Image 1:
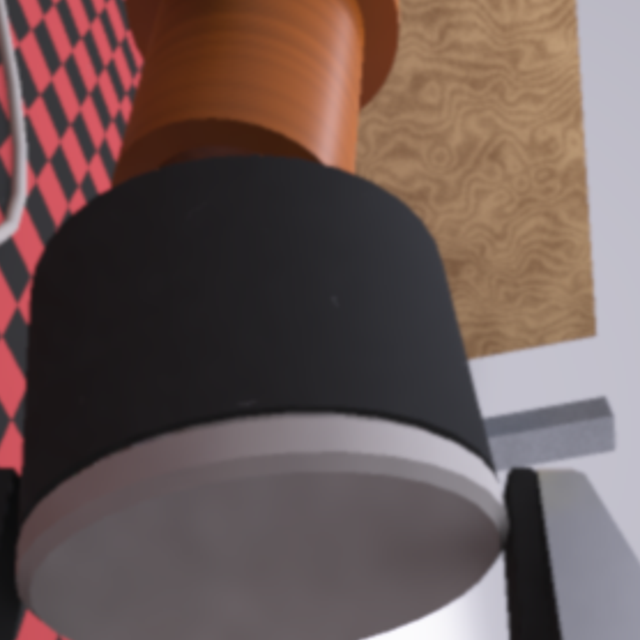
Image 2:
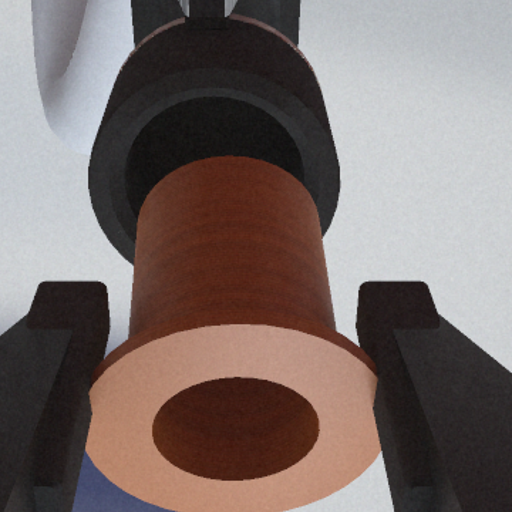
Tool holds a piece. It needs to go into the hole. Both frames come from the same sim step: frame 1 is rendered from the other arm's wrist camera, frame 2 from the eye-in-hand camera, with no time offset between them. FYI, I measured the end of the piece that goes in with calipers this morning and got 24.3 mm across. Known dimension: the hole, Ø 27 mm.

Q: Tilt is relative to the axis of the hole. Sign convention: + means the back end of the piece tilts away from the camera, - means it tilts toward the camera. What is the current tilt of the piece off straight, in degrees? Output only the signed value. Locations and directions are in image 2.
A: +10.9

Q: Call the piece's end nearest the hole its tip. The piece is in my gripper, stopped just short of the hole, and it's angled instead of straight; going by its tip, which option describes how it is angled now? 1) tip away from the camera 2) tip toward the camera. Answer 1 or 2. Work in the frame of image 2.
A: 2

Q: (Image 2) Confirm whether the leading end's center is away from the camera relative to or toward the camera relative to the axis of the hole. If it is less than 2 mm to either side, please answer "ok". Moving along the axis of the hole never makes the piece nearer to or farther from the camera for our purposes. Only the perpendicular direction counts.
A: ok

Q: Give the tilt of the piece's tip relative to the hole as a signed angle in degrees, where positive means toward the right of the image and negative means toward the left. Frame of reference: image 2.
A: -1.9°

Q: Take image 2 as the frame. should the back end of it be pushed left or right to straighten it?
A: left

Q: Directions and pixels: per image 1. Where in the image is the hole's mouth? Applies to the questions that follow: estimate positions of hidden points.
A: (245, 307)

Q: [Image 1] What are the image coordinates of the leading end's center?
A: (232, 215)

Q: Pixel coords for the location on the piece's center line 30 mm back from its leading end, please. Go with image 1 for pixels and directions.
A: (262, 35)

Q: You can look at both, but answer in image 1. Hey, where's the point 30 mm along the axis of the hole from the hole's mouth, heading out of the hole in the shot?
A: (223, 94)

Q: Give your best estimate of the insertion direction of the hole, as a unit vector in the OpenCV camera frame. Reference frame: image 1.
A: [0.16, 0.84, -0.51]

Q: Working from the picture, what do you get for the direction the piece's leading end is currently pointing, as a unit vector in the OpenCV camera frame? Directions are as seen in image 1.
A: [-0.03, 0.84, -0.54]

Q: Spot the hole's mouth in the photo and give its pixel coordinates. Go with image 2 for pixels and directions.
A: (214, 188)

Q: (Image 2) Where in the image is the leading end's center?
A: (228, 231)

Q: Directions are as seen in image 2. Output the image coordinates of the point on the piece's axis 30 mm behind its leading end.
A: (235, 406)

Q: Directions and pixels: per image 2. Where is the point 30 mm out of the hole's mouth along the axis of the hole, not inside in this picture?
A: (209, 299)

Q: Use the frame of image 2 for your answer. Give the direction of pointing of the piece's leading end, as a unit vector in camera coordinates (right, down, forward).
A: [-0.03, -0.68, 0.73]

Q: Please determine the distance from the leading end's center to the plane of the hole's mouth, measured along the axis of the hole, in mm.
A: 14.1 mm

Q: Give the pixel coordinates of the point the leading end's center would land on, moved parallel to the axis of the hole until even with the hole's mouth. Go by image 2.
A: (229, 185)

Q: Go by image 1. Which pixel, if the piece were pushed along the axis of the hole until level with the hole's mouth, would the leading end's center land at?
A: (243, 323)
